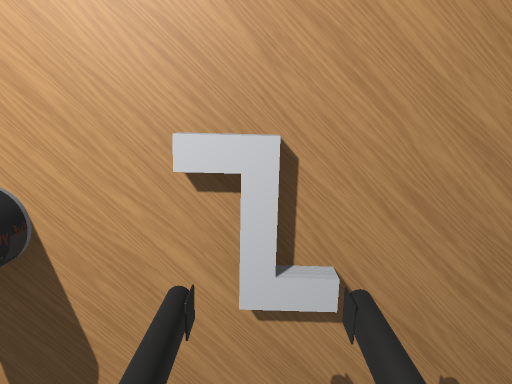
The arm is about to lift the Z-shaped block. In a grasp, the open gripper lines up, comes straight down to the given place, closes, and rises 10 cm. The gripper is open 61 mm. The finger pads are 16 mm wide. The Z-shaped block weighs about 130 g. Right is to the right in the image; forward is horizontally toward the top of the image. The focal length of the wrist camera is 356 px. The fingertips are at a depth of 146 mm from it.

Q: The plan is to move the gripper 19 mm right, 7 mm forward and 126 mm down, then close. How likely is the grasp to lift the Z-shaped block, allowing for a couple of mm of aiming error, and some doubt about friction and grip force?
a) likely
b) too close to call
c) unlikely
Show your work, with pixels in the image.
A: Open fingertips: (249, 210) and (330, 211)
Their height above the table: 12 mm
Way in: a finger hits the Z-shaped block at (248, 203).
Answer: c

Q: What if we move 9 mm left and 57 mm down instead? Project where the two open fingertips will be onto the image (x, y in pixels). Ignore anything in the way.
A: (197, 251) and (304, 253)

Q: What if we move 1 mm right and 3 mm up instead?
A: (196, 305) and (347, 308)

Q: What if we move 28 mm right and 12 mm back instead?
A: (262, 328) and (409, 331)

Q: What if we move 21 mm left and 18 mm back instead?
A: (147, 340) and (291, 343)

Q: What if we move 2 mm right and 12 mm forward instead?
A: (199, 274) and (350, 277)

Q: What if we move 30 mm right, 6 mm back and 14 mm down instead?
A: (267, 298) and (403, 300)

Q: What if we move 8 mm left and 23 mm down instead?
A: (186, 277) and (315, 279)

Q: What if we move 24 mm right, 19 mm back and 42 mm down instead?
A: (254, 294) and (368, 296)
